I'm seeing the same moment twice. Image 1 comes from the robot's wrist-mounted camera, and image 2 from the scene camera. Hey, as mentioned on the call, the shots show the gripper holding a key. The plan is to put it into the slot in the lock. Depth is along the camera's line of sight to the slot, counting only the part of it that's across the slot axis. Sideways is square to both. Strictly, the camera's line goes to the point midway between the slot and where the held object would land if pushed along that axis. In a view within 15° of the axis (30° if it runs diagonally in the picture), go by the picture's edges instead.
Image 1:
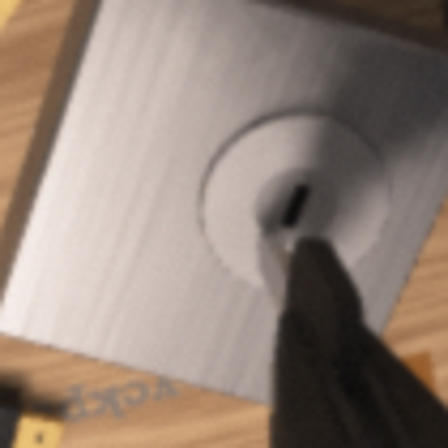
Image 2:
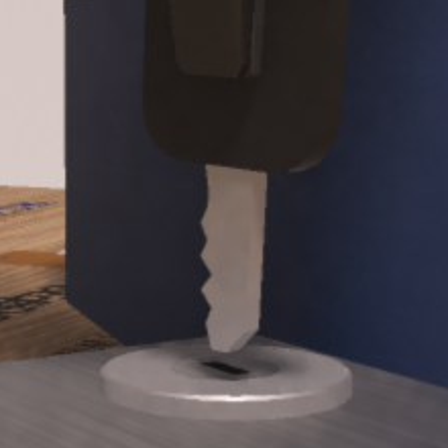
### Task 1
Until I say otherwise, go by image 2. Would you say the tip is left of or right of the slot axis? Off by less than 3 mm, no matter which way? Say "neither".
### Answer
neither
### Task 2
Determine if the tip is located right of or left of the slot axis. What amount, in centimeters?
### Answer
0.00 cm
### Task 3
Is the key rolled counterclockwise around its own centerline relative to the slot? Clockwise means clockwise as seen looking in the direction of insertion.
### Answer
yes
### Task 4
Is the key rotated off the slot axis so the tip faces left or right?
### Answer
left
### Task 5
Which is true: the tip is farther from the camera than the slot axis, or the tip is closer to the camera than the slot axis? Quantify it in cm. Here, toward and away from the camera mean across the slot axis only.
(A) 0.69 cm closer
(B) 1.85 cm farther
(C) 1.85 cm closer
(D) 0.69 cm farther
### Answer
A
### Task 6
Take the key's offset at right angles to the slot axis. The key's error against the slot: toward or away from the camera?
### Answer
Toward
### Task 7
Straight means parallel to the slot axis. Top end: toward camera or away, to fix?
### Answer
away
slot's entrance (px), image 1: x=295, y=206
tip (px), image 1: x=265, y=239
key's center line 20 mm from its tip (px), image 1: x=292, y=297
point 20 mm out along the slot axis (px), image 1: x=326, y=255
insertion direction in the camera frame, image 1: [0.00, -0.38, 0.93]
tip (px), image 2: x=225, y=349
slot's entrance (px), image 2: x=225, y=368
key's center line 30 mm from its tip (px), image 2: x=238, y=98
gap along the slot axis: 0.39 cm
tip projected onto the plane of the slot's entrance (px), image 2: x=225, y=380
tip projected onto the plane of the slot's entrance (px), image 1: x=260, y=230
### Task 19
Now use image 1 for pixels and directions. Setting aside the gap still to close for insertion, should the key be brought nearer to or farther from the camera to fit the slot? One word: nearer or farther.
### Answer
nearer
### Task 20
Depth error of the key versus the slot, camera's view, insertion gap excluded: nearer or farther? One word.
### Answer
farther
